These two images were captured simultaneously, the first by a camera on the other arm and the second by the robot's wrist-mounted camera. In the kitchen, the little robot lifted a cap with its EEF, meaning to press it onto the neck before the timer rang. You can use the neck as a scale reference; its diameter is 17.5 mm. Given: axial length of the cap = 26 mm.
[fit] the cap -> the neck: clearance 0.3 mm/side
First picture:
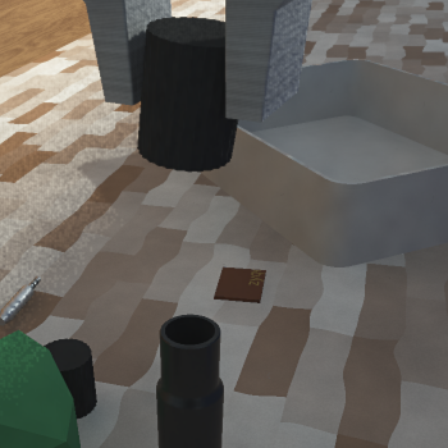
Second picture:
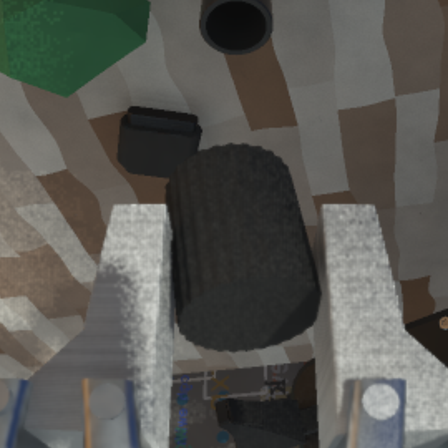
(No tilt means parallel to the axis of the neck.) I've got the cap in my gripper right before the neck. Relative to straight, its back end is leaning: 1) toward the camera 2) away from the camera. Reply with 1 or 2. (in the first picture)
1
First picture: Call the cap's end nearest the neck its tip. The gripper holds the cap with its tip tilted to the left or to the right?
The tip is tilted to the left.
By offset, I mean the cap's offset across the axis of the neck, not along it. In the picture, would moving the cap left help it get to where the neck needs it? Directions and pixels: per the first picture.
No
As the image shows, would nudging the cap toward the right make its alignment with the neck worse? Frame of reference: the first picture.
No
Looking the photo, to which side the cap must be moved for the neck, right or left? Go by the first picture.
Right
